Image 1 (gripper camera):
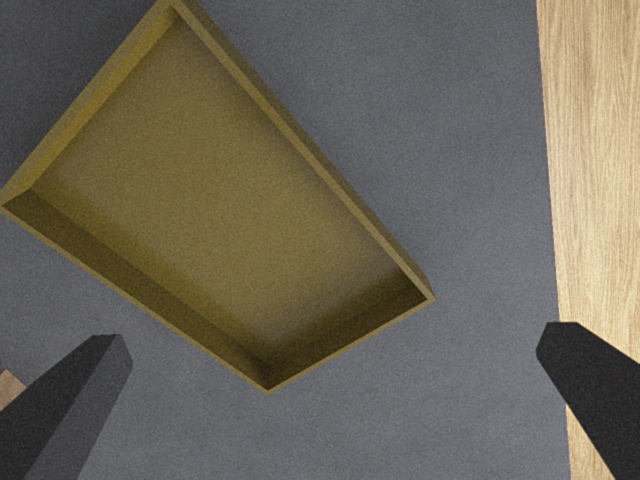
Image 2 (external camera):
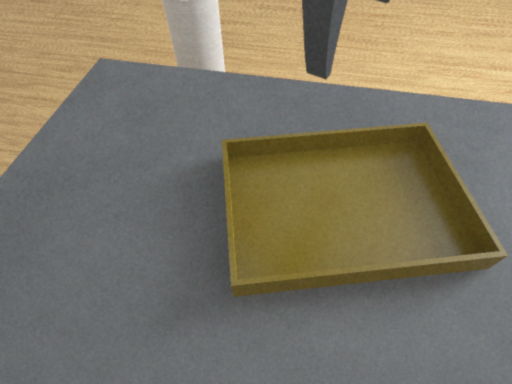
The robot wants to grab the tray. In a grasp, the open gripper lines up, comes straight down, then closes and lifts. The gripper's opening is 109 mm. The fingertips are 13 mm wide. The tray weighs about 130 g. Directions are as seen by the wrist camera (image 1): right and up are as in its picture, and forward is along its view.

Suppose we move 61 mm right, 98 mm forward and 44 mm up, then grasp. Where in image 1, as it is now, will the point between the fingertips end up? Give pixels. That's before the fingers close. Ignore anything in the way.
(440, 208)

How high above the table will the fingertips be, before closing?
19 mm

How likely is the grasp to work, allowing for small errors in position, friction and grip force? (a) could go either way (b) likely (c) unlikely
a

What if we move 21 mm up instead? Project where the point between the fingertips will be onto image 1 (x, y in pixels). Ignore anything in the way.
(334, 261)
